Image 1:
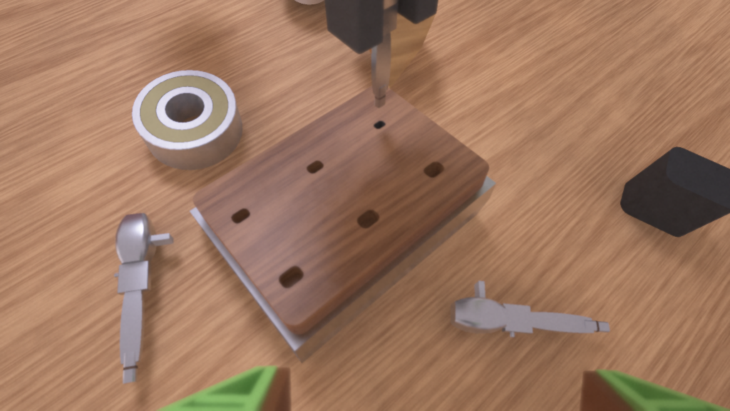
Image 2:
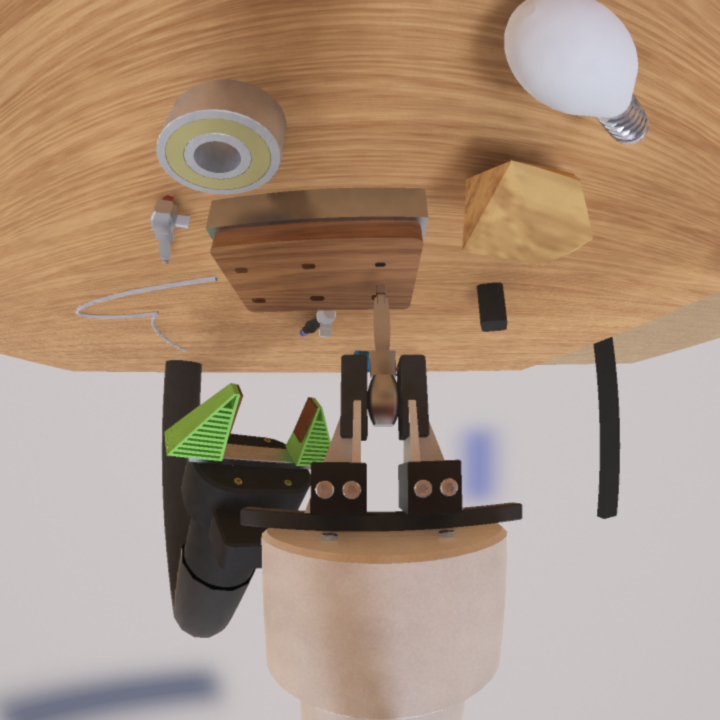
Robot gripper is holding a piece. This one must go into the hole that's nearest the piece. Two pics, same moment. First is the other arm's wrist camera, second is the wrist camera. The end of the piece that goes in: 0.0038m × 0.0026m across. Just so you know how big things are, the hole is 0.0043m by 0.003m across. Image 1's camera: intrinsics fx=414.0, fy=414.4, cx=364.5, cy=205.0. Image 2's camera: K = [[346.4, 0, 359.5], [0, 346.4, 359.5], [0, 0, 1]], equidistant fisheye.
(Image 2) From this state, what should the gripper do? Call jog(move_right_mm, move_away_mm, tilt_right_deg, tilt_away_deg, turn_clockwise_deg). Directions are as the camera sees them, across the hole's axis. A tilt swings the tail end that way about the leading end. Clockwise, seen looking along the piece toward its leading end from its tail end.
jog(0.1, -0.2, 0, 0, 0)
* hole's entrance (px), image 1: (379, 124)
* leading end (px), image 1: (380, 104)
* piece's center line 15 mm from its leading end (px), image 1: (380, 69)
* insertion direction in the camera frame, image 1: [0.01, 0.54, 0.84]
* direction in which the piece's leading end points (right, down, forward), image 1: [0.01, 0.54, 0.84]
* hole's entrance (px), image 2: (380, 264)
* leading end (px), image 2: (380, 286)
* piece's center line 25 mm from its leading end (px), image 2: (382, 344)
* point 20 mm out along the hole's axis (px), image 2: (381, 307)
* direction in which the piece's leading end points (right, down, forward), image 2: [0.00, -0.95, 0.33]
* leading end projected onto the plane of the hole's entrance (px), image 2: (379, 265)
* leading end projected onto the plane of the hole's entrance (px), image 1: (379, 125)
